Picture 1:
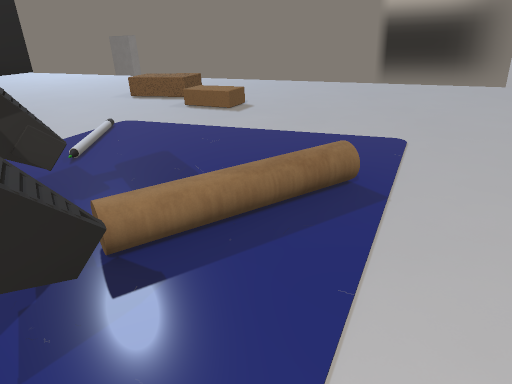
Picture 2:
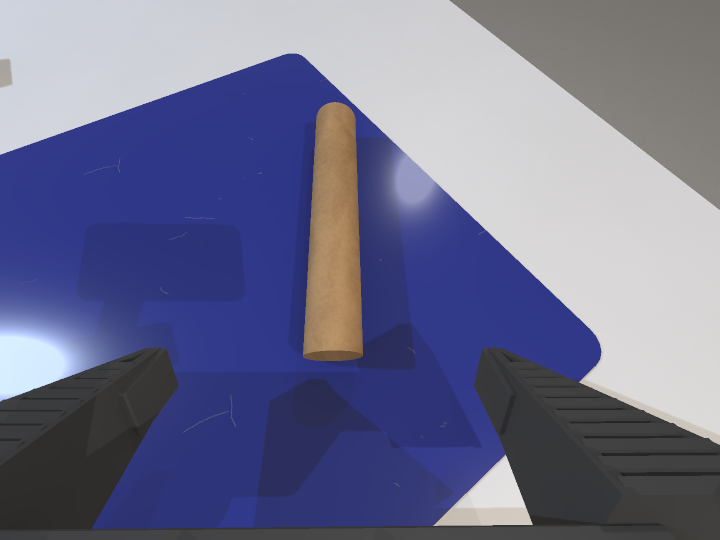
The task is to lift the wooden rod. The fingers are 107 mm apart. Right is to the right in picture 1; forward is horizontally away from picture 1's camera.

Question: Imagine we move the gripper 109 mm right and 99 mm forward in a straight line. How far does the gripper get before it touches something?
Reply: All the way
